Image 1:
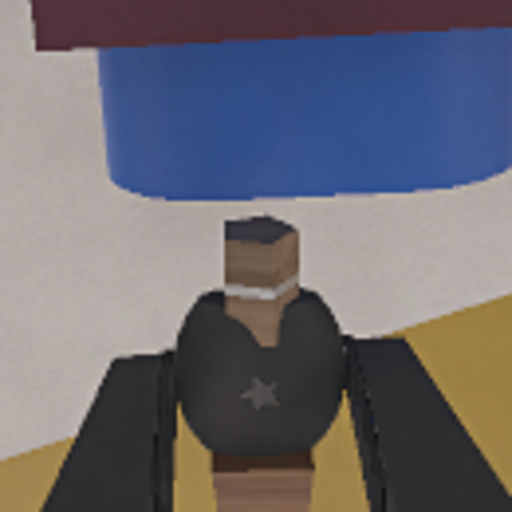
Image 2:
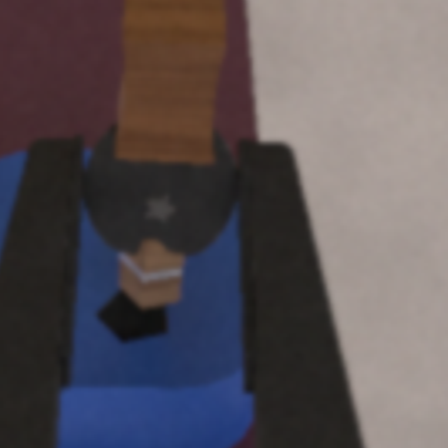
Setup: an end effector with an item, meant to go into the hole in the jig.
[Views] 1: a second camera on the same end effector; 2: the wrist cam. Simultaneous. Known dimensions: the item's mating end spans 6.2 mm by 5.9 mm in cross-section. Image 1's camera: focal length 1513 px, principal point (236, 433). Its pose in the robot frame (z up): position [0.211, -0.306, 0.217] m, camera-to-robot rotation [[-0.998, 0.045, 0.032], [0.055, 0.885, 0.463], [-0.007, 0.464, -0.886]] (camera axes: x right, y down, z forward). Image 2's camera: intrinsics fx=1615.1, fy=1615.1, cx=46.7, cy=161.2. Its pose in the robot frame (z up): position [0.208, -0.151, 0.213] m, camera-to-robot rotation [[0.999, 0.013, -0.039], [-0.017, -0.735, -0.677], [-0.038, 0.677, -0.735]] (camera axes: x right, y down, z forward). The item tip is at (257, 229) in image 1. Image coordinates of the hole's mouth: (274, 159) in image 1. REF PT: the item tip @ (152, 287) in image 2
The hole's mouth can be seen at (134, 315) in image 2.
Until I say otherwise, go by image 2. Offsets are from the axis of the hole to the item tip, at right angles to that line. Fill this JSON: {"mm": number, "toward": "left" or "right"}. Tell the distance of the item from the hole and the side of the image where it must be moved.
{"mm": 1.6, "toward": "left"}
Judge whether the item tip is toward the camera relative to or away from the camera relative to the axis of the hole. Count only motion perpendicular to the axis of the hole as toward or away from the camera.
Toward
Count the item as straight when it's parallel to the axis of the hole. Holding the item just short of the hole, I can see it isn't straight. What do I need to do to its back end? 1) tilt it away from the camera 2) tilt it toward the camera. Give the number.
2
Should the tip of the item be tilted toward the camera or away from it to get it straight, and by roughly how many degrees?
Away from the camera, 3°
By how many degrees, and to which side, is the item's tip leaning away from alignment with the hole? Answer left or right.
2 degrees, left
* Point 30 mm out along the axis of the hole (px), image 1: (289, 498)
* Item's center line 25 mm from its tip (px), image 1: (262, 500)
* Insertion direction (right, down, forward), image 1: [-0.05, -0.88, -0.46]
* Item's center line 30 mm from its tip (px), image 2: (172, 33)
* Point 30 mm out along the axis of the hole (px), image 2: (141, 83)
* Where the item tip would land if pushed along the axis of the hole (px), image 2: (150, 323)
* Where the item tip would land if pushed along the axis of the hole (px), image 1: (254, 164)
